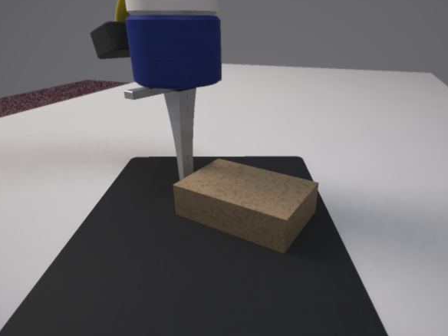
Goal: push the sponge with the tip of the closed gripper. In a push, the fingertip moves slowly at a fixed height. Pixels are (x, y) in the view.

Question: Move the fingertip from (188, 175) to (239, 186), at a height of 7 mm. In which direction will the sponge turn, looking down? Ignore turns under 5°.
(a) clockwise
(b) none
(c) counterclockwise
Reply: a
